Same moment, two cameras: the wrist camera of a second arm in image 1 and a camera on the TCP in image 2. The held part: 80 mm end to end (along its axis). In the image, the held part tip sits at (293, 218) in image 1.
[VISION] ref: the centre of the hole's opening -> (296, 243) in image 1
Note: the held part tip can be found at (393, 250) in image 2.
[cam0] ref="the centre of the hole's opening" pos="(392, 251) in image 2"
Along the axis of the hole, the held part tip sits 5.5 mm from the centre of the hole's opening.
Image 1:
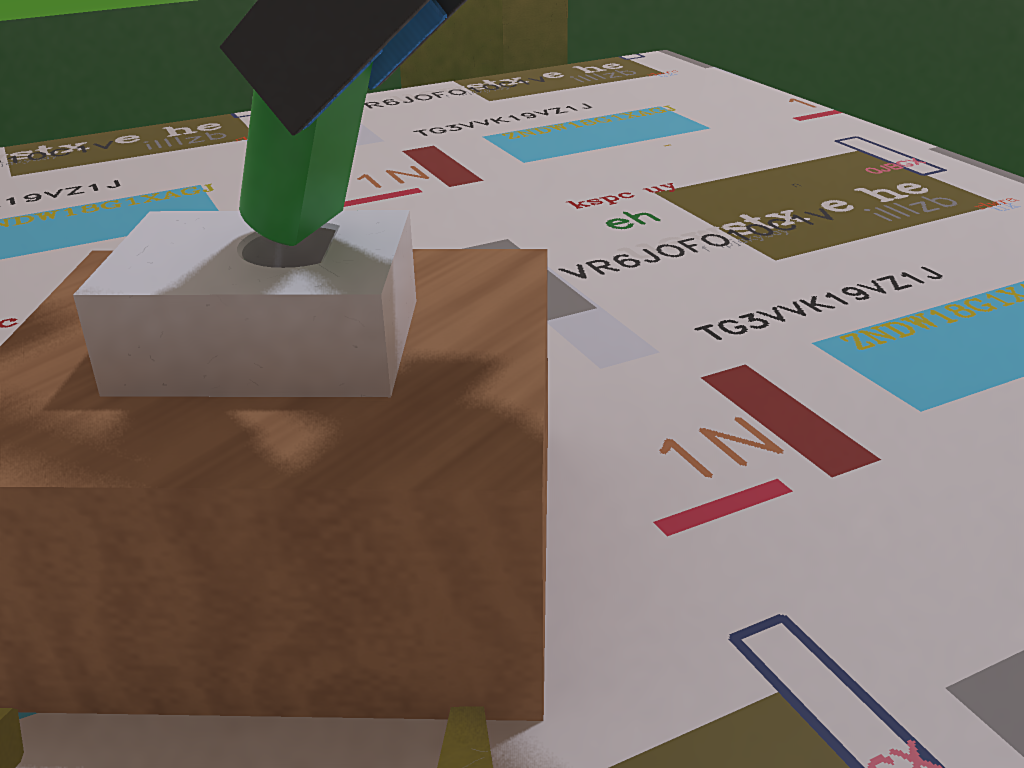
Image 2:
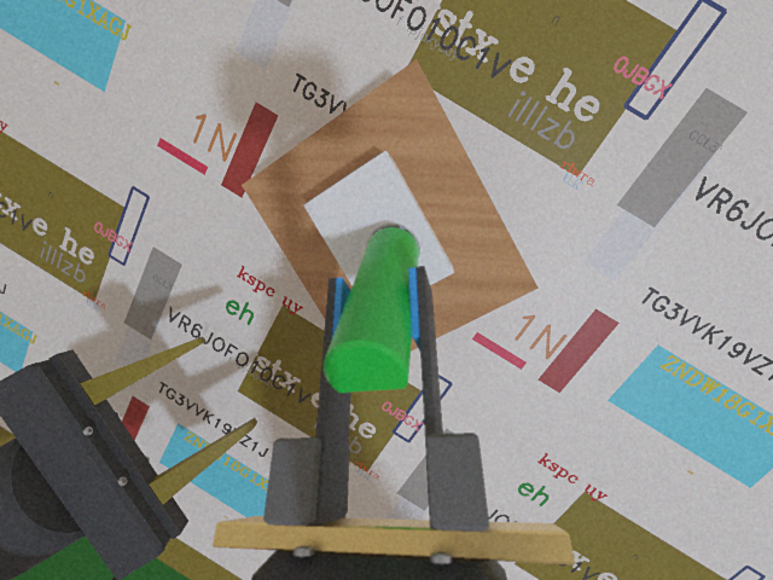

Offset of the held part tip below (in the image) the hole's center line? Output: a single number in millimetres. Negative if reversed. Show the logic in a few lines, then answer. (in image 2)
Tip at (393, 250), hole at (392, 251)
Gap along the axis ≈ 5.5 mm
Pushed straight in, it lands at (394, 249)
Its miss has a component of 1.8 px up in the image
Scale that way ≈ 2.07 px/mm
Offset = 1.8 / 2.07 = 0.9 mm
Answer: -0.9
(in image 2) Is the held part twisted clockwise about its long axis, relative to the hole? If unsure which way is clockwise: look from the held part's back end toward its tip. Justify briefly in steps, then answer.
Across its tip, its midline runs from (370, 254) to (416, 247)
Matched to the hole, that would run from (374, 261) to (413, 239)
So it's rolled about 21° clockwise
Answer: Yes
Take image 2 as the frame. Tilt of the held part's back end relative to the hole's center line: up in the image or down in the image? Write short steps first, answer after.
Tip at (393, 250)
50 mm back along its center line: (379, 313)
If it were straight, that would be at (374, 267)
The difference has a component of 47.9 px down in the image
At about 2.87 px/mm, that's 47.9 / 2.87 = 16.7 mm
Its back end leans asin(16.7 / 50) = 20° that way, so its tip points up in the image
Answer: Down
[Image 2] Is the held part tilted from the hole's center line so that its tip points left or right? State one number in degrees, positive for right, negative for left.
-1
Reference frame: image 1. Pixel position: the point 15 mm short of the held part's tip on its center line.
(302, 161)
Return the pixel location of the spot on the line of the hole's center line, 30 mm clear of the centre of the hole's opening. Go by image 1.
(278, 113)
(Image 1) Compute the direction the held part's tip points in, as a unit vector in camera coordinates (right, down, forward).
[-0.27, 0.73, 0.63]
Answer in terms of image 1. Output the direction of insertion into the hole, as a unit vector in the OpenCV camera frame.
[0.02, 0.86, 0.51]
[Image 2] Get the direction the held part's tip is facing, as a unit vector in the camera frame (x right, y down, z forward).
[0.13, -0.53, 0.84]
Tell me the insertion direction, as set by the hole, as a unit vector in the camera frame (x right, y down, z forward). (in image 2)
[0.15, -0.22, 0.96]
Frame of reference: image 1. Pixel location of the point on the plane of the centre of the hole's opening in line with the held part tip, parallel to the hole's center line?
(296, 241)
